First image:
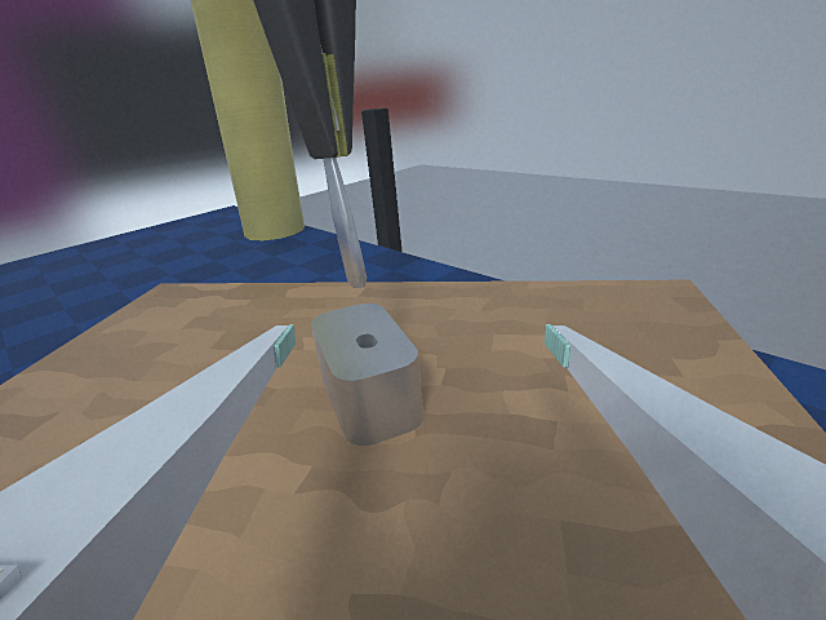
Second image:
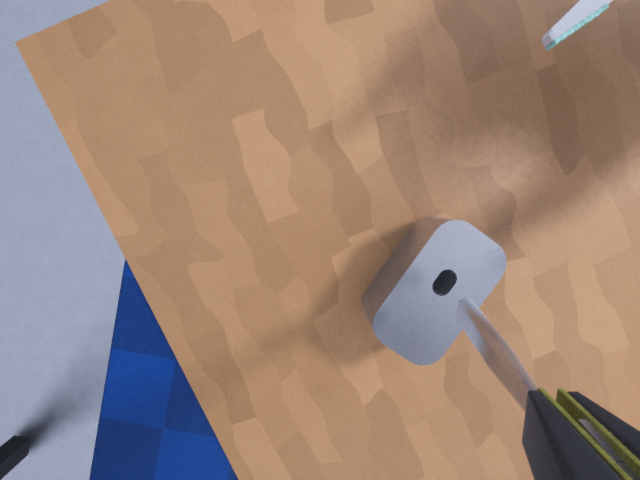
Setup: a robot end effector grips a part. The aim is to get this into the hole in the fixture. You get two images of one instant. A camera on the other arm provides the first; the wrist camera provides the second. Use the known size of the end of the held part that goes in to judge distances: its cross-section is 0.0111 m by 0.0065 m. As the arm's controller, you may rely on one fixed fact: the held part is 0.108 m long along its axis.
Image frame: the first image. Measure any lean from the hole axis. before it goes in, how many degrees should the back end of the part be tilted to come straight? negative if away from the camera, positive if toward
+10.4°

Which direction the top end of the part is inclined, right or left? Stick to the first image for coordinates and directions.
It is inclined to the left.

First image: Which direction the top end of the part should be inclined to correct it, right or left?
It should be inclined to the right.

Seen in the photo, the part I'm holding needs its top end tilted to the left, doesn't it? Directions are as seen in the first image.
No

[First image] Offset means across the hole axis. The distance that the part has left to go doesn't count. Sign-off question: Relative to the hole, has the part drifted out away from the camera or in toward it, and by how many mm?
Out away from the camera, 5.2 mm
